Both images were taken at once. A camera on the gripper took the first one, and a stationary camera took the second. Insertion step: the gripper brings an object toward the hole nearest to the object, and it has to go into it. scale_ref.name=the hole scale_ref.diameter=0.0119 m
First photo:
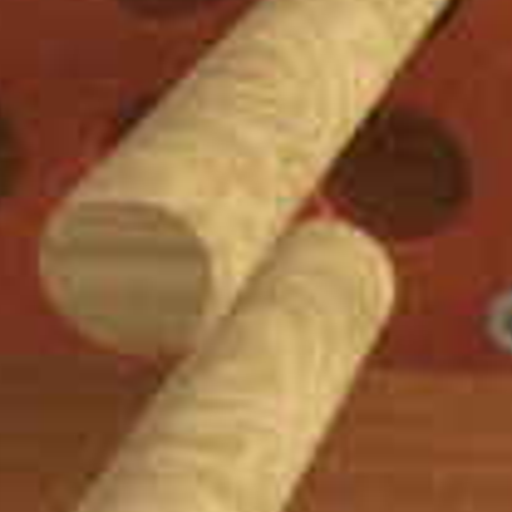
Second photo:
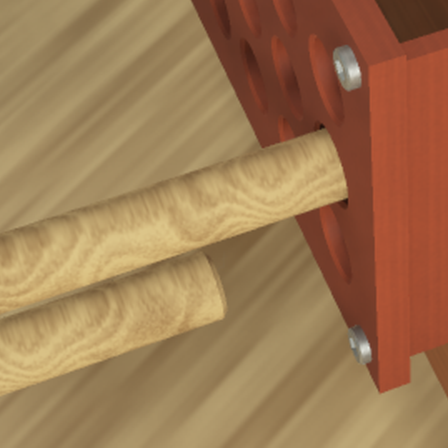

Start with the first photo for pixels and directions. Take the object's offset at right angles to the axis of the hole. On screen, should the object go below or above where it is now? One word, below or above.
above
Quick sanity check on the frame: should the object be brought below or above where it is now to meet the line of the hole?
Above
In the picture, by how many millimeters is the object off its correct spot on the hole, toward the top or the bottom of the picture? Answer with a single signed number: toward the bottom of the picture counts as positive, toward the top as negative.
+1.9 mm
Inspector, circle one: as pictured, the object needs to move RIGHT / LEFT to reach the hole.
Right
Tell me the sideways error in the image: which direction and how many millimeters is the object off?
Left, 1.3 mm
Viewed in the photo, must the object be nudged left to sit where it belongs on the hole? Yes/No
No
